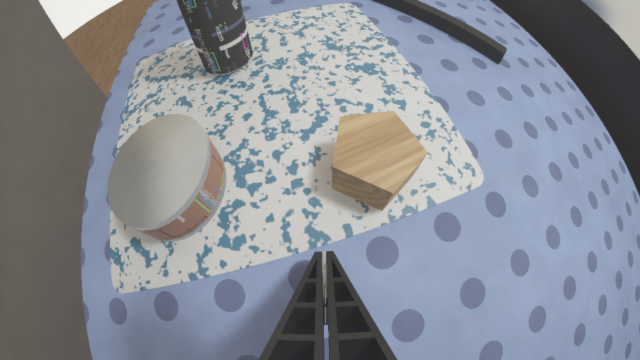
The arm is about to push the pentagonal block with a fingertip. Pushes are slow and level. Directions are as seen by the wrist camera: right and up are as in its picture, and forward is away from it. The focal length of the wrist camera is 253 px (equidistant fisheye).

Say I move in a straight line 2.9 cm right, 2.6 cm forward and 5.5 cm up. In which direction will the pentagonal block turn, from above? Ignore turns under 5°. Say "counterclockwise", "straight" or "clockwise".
straight

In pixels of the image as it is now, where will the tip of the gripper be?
(369, 166)

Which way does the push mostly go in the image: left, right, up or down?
up

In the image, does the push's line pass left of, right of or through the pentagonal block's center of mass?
Through it
